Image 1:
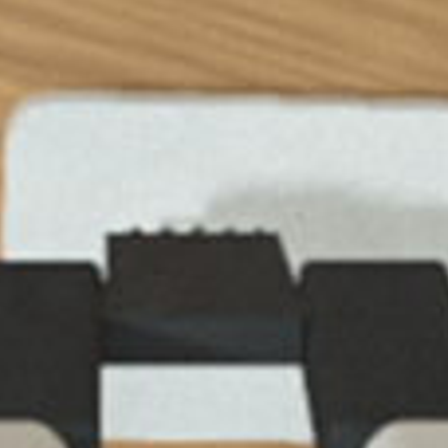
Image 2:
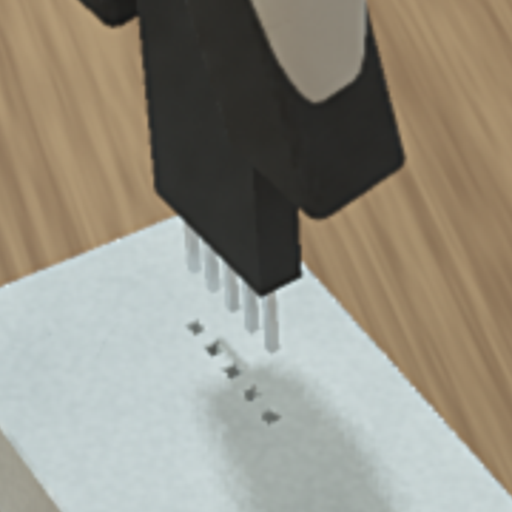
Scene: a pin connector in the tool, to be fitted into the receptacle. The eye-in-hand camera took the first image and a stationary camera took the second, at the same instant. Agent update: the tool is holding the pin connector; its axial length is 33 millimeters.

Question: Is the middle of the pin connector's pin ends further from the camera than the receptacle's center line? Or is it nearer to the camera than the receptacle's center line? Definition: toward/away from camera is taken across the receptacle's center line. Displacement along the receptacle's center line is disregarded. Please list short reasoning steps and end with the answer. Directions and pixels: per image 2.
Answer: Tip at [232, 308], receptacle at [232, 370]
Gap along the axis ≈ 5.0 mm
Pushed straight in, it lands at [230, 355]
Its miss has a component of 15.2 px further from the camera
Scale that way ≈ 9.92 px/mm
Offset = 15.2 / 9.92 = 1.5 mm
Answer: Further
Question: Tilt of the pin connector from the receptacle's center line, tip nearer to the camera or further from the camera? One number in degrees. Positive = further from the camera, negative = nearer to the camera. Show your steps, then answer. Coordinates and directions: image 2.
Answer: If it were straight, the pin connector would be seen about 44° from end-on
It's seen about 45° from end-on
Its back end leans 45 - 44 = 1° further from the camera, so its tip points nearer to the camera
Answer: -1
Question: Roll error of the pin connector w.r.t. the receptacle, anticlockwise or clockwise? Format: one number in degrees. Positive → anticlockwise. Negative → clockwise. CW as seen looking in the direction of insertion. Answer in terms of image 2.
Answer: 2
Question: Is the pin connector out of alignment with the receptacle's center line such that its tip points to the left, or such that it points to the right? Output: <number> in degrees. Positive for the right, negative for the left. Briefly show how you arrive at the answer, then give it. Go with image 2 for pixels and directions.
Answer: Tip at [232, 308]
10 mm back along its center line: [225, 208]
If it were straight, that would be at [238, 210]
The difference has a component of 13.1 px to the left
At about 14.08 px/mm, that's 13.1 / 14.08 = 0.9 mm
Its back end leans asin(0.9 / 10) = 5° that way, so its tip points to the right
Answer: 5
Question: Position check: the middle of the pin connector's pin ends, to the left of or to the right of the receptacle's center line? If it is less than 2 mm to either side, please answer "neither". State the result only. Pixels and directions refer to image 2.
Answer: neither
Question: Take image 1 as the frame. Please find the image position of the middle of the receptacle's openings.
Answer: [198, 232]
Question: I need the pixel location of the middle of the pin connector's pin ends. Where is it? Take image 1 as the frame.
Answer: [187, 233]
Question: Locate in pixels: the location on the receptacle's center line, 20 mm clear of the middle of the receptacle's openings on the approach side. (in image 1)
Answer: [226, 272]
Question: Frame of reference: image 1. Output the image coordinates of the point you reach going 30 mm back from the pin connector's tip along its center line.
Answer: [203, 328]
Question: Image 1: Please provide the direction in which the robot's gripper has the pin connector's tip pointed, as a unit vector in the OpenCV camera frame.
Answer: [0.00, -0.07, 1.00]
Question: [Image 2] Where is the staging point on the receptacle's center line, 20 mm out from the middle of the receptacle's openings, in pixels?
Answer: [243, 173]
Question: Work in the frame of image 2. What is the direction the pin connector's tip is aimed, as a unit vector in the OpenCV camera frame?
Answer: [0.09, 0.79, 0.61]
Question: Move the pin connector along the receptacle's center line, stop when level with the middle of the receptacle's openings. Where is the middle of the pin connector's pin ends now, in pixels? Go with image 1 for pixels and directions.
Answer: [181, 224]
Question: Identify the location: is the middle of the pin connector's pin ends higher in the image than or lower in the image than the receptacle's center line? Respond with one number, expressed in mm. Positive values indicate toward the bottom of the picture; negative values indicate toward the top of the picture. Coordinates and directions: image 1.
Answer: -0.7
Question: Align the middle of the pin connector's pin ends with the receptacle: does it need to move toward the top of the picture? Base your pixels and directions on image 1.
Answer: No
